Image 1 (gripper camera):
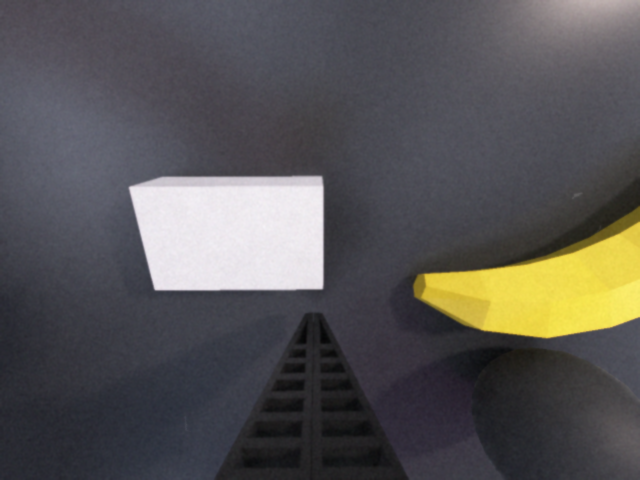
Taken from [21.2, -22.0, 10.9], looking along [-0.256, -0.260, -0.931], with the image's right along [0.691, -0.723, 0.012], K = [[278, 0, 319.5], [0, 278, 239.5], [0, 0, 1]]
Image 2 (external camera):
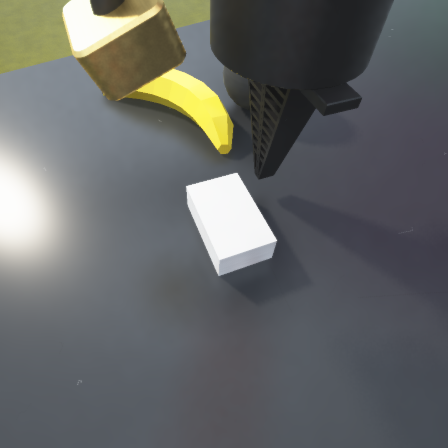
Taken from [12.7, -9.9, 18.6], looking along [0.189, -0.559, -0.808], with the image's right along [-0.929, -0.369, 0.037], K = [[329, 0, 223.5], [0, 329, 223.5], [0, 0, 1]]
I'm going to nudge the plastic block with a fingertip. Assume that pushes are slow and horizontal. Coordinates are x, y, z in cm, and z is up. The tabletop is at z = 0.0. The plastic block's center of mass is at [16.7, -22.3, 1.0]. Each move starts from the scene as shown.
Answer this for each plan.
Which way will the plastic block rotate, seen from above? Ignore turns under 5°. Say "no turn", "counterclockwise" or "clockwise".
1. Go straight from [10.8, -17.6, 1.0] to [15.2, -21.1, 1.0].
no turn
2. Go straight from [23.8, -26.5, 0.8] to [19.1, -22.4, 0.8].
counterclockwise
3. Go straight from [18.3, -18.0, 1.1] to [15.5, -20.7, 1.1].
counterclockwise
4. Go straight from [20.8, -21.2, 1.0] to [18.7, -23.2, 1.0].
clockwise
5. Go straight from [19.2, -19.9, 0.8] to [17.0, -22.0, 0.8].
no turn
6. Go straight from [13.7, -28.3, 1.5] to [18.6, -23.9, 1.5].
counterclockwise
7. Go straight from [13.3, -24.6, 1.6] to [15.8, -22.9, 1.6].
no turn
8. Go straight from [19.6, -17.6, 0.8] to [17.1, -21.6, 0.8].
no turn
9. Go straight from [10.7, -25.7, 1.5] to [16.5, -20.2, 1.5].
clockwise
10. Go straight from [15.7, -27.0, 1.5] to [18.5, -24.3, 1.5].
counterclockwise
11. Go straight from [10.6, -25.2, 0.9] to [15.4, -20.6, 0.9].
clockwise
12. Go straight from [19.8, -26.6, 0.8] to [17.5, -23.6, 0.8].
no turn
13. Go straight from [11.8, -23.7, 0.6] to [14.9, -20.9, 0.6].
clockwise
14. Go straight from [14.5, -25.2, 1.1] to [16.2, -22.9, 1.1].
no turn
